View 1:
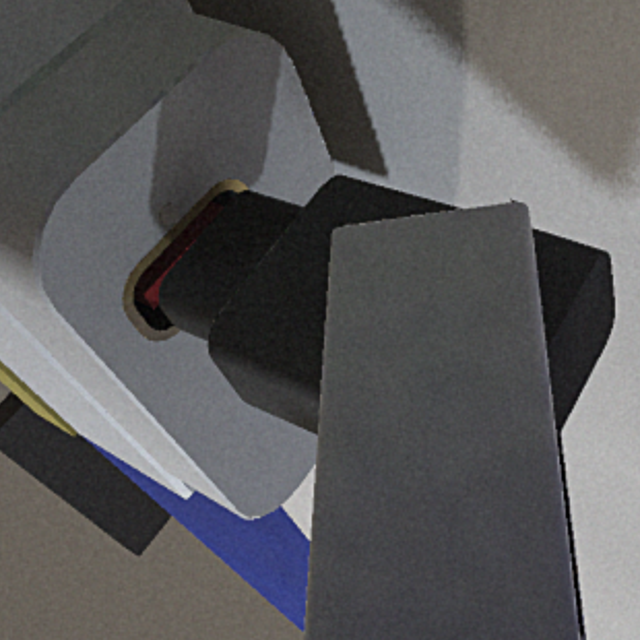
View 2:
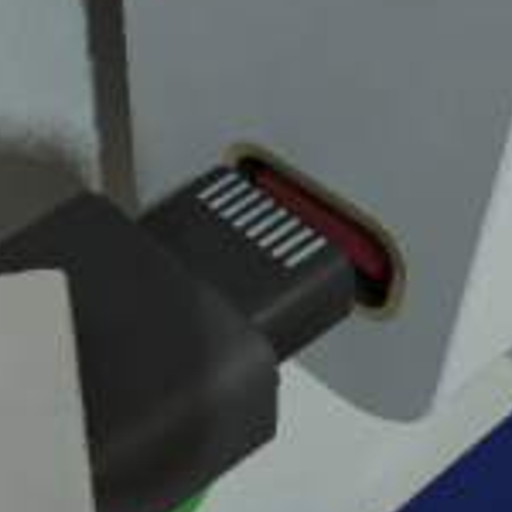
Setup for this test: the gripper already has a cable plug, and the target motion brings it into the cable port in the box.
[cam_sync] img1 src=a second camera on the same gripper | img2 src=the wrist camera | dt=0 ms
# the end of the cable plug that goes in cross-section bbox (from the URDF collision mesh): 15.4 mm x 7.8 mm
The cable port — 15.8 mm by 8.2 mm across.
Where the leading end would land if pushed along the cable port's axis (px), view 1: [201, 252]
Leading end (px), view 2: [281, 239]
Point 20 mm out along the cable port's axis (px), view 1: [353, 330]
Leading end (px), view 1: [215, 258]
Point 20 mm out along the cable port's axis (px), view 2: [107, 375]
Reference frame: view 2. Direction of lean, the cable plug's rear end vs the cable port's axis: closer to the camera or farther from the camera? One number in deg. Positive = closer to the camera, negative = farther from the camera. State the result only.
-3
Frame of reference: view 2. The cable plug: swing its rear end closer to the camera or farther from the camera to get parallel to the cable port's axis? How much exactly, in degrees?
Closer, 3°
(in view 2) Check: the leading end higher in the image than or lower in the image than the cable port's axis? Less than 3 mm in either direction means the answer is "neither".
neither
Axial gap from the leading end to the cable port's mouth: 1.9 mm
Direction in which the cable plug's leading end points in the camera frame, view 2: [0.81, -0.54, 0.21]
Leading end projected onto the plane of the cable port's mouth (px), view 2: [300, 225]
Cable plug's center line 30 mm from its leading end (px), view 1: [475, 351]
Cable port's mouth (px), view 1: [196, 259]
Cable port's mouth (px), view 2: [308, 230]
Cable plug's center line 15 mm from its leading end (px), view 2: [126, 344]
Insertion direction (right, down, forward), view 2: [0.79, -0.55, 0.27]
